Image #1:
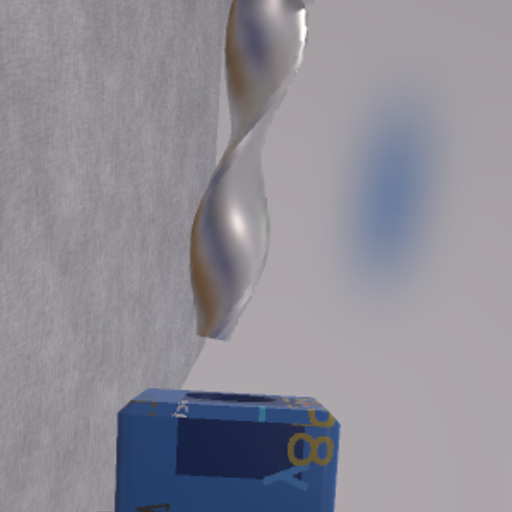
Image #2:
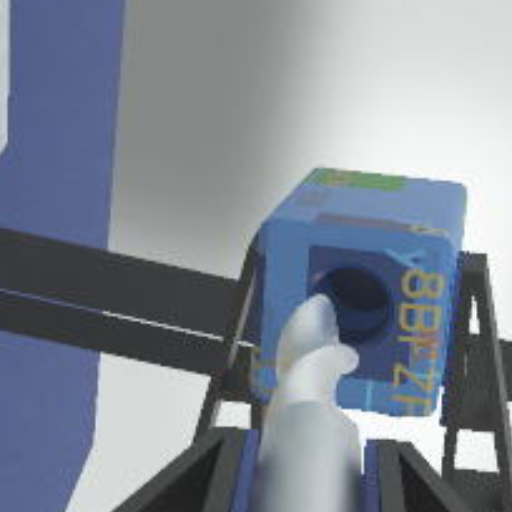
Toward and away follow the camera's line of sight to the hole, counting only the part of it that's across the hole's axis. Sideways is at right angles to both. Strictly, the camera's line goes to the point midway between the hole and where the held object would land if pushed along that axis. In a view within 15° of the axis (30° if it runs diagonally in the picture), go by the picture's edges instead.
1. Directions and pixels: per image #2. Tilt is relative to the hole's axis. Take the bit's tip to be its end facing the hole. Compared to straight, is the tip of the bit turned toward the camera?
No

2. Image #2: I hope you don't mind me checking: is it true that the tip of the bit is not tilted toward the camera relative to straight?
Yes

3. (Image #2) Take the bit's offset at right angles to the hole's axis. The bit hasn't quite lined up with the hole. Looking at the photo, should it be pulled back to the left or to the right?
It should be pulled back to the right.

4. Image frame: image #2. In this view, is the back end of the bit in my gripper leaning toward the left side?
No

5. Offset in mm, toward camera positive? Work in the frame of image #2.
-3 mm

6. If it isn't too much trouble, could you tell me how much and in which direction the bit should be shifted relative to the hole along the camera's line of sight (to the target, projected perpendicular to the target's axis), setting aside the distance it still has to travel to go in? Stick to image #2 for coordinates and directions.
3 mm toward the camera
